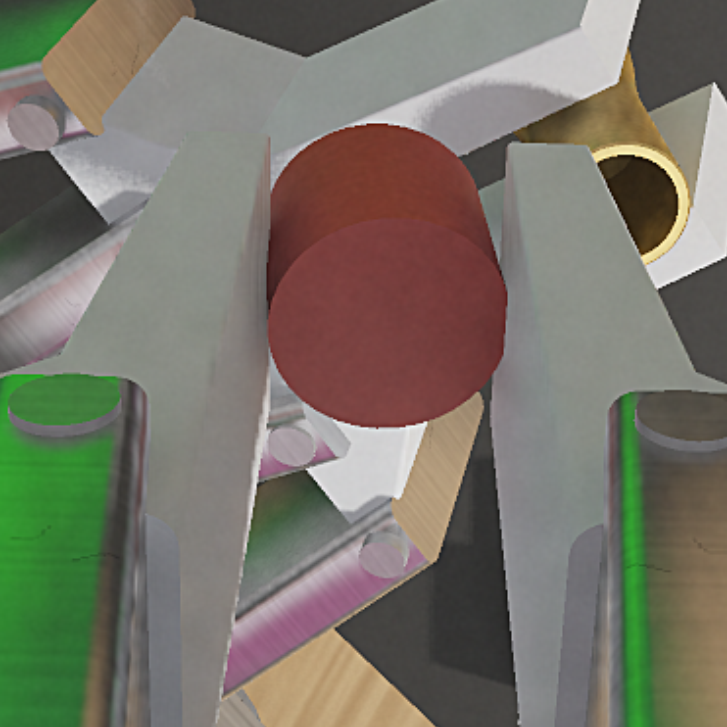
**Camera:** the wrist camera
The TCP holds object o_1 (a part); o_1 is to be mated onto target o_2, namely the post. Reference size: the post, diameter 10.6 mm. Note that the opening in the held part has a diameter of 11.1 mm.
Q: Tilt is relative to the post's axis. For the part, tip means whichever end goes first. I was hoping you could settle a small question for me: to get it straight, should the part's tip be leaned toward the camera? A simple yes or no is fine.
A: No
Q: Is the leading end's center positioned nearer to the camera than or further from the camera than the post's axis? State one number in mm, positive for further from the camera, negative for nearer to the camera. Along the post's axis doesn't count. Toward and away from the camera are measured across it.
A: -5.4
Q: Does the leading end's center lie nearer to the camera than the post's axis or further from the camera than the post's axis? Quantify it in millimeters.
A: nearer, 5.4 mm
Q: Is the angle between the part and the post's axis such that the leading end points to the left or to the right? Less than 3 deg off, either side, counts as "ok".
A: ok
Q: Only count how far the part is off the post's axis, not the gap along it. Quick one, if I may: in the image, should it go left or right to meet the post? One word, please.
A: right
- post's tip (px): (622, 208)
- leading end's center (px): (374, 221)
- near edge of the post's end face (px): (606, 145)
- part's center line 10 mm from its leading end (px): (384, 288)
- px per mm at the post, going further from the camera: 12.1
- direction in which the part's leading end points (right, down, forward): [-0.14, -0.44, 0.89]
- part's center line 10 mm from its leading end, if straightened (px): (378, 277)
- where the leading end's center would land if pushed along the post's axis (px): (372, 209)
